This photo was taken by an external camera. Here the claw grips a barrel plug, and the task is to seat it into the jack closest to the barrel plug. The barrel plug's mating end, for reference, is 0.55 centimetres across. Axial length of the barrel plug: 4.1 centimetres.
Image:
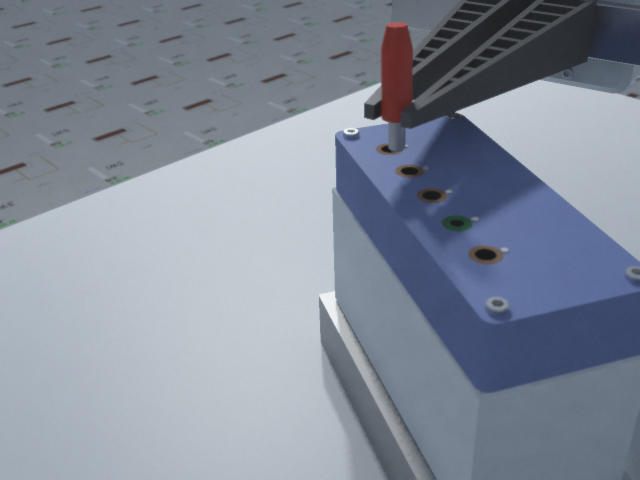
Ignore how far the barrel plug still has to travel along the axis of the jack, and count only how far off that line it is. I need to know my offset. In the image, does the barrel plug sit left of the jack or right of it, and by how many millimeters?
Left of it, 4.4 mm
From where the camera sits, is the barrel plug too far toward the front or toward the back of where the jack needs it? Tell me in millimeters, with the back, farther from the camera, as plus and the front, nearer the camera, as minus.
-1.5 mm
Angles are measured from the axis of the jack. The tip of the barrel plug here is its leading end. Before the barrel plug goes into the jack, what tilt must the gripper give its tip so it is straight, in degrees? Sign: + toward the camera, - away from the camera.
-4°
